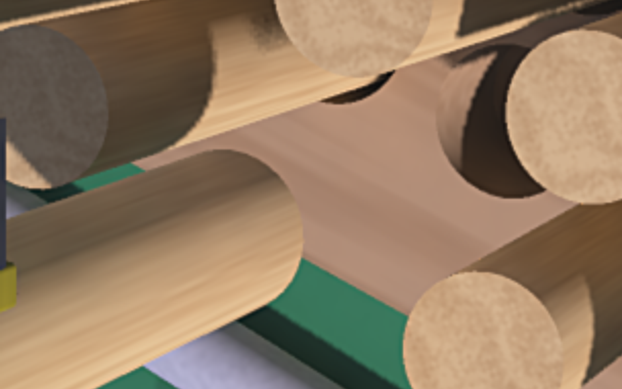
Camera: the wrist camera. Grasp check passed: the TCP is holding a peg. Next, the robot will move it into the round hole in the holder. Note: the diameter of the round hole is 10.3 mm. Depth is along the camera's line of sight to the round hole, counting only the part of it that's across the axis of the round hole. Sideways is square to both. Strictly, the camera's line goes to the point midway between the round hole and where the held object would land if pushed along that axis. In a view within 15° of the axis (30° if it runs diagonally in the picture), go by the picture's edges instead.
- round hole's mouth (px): (508, 121)
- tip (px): (227, 230)
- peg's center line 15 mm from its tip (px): (41, 308)
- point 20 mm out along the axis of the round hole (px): (357, 185)
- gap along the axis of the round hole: 28.8 mm
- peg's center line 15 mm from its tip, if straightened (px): (41, 308)
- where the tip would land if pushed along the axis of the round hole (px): (471, 129)
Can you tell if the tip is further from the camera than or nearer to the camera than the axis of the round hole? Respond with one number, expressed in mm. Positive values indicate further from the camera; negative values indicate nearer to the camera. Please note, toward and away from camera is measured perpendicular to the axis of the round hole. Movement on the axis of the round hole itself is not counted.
+2.6
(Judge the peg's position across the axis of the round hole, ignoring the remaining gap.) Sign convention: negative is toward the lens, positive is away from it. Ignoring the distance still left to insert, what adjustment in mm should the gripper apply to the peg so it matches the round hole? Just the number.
-2.6
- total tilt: 0°
